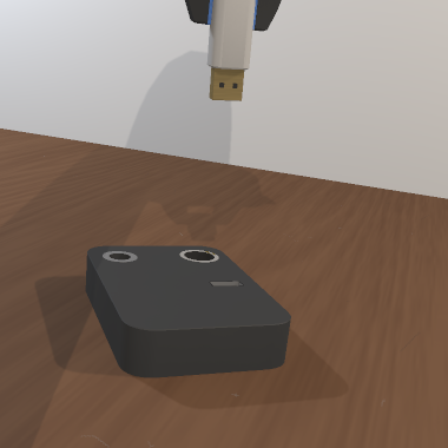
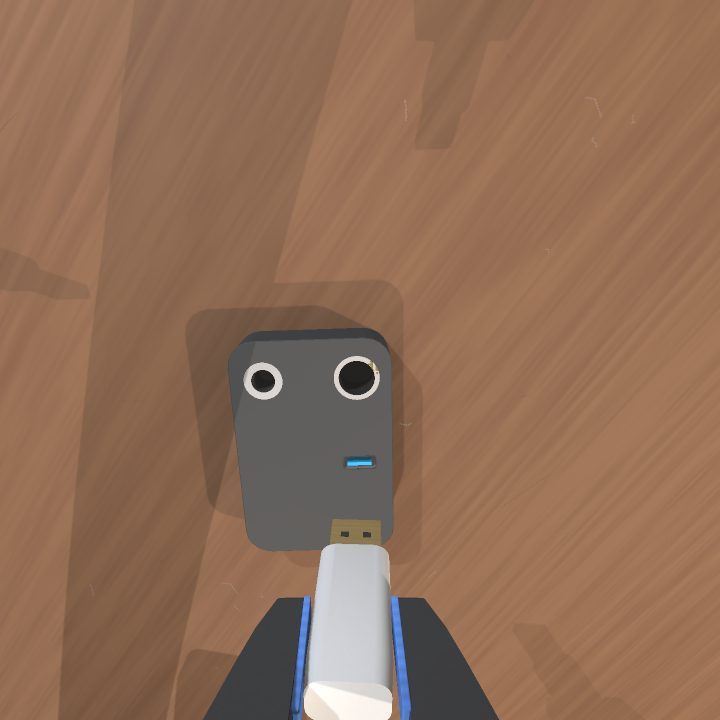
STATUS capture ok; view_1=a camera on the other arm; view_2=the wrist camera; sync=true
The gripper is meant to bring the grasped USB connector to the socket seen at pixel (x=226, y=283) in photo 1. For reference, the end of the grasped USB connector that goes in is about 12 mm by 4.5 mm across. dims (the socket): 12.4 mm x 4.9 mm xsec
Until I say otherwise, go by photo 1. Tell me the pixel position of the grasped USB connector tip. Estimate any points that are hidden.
(225, 99)
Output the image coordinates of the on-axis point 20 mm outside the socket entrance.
(231, 235)
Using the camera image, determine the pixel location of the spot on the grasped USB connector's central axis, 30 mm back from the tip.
(232, 17)
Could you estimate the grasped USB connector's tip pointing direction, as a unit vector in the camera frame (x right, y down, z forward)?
[-0.09, 0.92, 0.39]
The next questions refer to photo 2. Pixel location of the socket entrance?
(359, 462)
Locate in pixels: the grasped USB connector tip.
(356, 526)
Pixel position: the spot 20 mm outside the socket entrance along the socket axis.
(360, 489)
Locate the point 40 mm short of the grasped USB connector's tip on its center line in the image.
(349, 678)
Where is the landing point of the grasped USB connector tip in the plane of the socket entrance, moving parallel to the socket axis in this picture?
(354, 418)
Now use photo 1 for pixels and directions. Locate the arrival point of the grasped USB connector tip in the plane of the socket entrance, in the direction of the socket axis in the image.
(208, 268)
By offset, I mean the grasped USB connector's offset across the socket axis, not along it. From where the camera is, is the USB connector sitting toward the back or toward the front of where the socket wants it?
back
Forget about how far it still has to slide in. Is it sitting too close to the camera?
No
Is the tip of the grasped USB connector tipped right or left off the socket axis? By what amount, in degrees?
Right, 1°
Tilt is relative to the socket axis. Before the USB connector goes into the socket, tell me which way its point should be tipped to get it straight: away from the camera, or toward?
Toward
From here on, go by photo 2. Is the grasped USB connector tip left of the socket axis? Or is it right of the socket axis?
Left
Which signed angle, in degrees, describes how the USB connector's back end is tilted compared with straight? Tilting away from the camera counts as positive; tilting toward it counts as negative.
+4°
